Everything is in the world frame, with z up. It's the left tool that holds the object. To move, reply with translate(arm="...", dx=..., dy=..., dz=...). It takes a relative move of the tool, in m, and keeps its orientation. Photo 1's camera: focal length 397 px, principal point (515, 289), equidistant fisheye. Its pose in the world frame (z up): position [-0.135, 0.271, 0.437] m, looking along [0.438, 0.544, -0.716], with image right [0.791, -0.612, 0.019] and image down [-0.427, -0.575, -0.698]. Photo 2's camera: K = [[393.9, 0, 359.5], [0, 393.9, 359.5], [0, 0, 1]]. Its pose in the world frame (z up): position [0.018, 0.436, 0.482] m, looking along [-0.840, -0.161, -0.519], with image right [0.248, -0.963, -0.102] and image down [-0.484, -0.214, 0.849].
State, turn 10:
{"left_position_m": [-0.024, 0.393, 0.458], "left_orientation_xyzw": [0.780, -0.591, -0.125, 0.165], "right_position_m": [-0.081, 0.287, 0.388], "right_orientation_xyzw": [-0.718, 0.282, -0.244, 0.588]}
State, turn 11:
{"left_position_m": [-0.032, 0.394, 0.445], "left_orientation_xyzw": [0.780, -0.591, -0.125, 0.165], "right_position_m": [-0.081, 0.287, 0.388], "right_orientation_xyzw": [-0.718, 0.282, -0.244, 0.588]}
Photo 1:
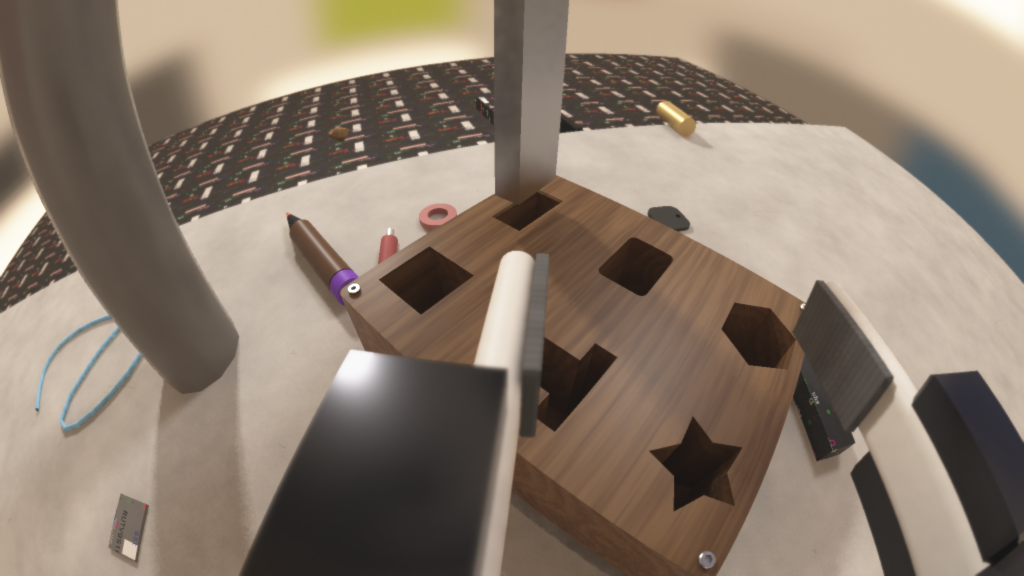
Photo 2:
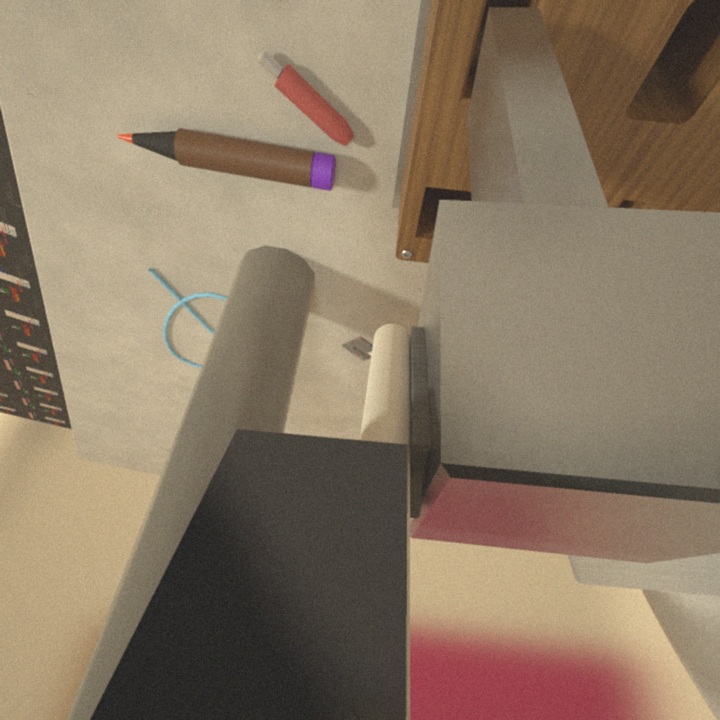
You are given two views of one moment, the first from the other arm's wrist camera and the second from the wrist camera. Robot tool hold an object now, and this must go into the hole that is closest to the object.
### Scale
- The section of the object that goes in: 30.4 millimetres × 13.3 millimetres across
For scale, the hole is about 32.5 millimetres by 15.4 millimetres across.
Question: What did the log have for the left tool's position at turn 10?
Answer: [-0.024, 0.393, 0.458]
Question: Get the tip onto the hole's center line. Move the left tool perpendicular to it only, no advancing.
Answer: translate(arm="left", dx=0.002, dy=-0.001, dz=0.000)
